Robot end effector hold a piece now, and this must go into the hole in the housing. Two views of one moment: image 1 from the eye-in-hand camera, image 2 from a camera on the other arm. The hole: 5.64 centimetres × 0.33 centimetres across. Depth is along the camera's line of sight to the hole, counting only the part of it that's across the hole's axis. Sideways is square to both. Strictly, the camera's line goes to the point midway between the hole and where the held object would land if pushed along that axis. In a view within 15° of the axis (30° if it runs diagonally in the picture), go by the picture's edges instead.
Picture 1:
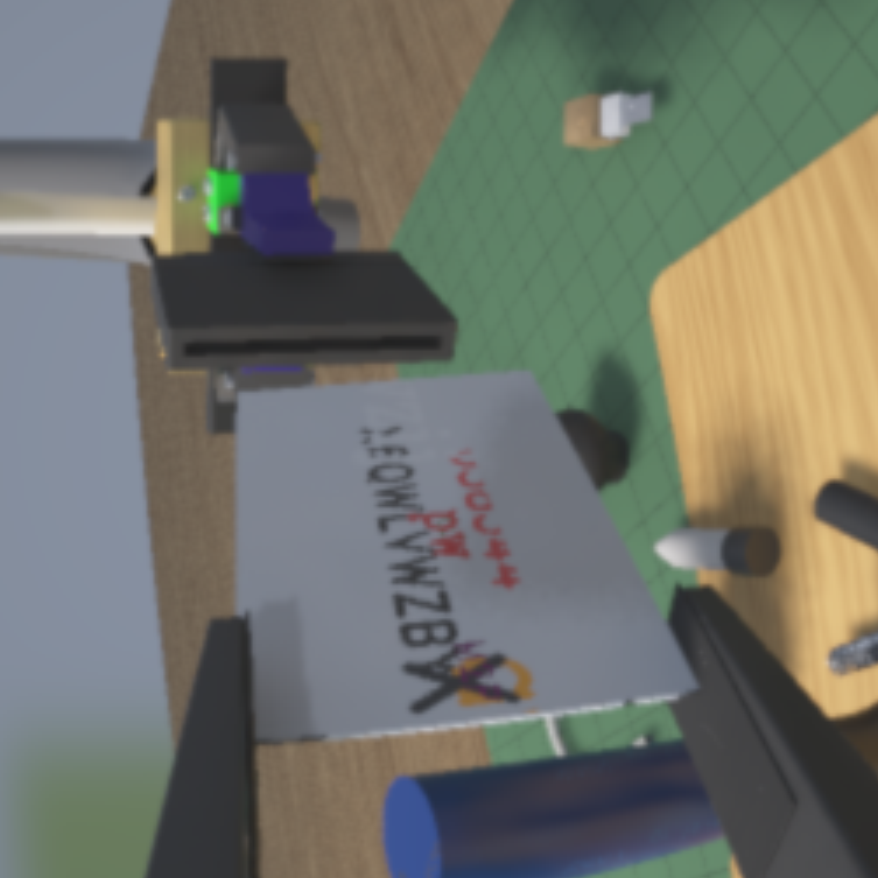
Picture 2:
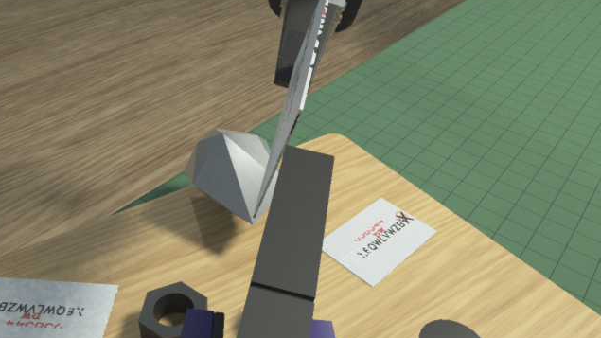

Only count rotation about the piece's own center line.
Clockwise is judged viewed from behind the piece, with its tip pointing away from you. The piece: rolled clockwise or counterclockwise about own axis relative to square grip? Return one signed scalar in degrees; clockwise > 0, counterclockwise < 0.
-3
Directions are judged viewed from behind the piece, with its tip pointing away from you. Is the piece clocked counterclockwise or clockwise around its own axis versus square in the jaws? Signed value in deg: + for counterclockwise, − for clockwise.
3
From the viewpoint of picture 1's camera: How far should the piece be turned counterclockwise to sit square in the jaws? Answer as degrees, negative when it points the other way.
-3
